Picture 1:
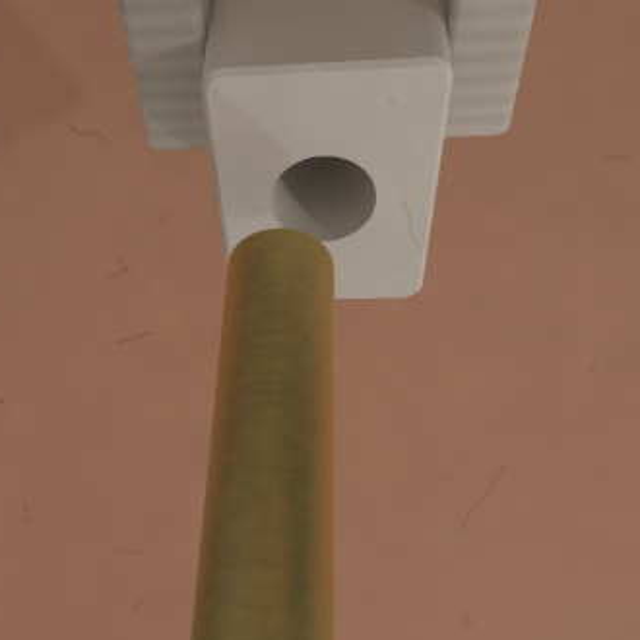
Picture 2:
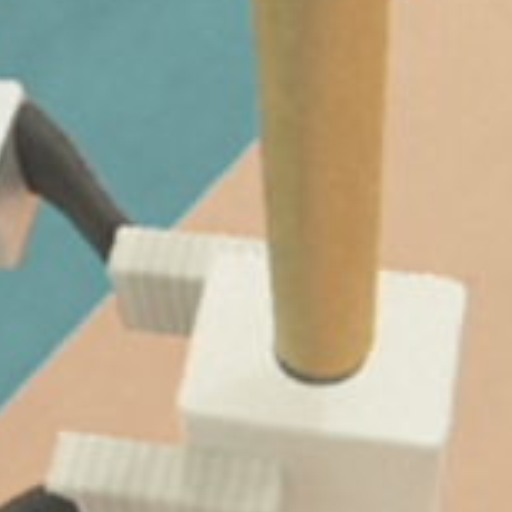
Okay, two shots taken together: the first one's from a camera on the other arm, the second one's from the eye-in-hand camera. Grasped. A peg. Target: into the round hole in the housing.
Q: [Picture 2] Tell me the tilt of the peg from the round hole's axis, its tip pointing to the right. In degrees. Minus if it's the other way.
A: 0.4

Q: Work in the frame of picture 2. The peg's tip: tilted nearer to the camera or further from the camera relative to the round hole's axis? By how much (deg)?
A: 0.3° further

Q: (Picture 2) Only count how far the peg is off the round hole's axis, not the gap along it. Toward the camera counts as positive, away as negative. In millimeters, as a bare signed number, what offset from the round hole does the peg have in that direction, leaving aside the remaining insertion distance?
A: 4

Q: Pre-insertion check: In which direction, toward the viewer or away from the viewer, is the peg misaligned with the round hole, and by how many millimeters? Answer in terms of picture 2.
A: Toward the viewer, 4 mm

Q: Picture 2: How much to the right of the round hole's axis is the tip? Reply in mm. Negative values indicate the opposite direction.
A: 0

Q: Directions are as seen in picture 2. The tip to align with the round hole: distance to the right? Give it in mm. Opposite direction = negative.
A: 0

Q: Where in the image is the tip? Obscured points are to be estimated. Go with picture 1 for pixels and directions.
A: (280, 269)

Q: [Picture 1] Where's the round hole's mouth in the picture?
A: (323, 201)

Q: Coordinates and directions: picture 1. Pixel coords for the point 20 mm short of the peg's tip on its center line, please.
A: (272, 446)

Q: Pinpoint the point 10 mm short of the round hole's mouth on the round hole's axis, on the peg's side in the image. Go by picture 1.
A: (323, 274)

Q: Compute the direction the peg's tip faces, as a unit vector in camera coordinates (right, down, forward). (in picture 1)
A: [0.05, -0.85, 0.52]

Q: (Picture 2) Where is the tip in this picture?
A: (324, 333)

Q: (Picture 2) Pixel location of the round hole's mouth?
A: (320, 345)

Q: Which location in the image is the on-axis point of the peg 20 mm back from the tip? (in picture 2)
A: (322, 200)

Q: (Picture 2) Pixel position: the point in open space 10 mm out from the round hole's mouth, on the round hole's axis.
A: (320, 288)

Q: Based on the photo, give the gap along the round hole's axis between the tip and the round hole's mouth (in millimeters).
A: 8

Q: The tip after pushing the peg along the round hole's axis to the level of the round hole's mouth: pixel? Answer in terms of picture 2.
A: (324, 378)

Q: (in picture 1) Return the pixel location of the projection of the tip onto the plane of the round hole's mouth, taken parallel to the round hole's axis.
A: (283, 211)

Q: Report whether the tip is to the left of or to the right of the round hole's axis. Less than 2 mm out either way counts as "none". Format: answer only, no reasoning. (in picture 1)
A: Left

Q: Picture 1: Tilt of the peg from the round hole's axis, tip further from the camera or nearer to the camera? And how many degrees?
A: 0.3° further
